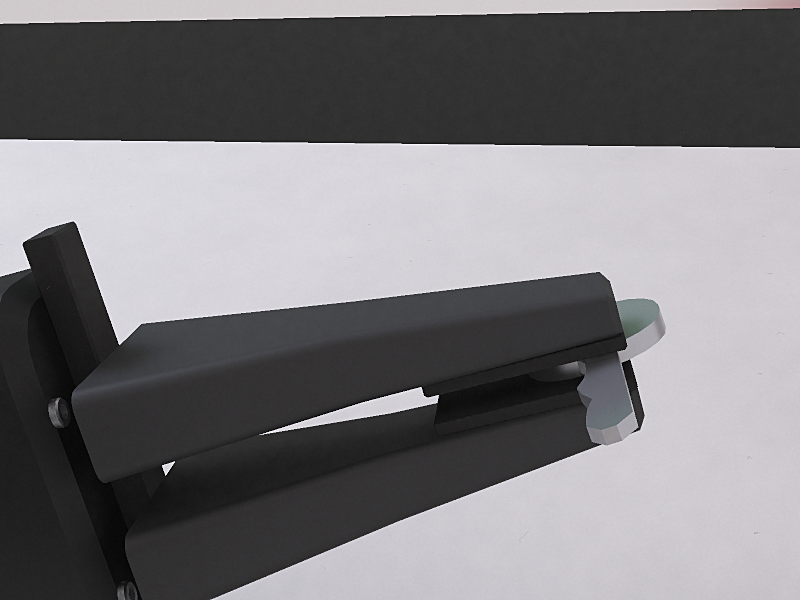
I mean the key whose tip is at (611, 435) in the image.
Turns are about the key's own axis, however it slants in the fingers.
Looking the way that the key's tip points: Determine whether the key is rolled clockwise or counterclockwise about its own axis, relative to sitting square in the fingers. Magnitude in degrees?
Clockwise, 5°

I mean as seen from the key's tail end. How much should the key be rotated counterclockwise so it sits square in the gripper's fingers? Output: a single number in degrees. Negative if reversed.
5
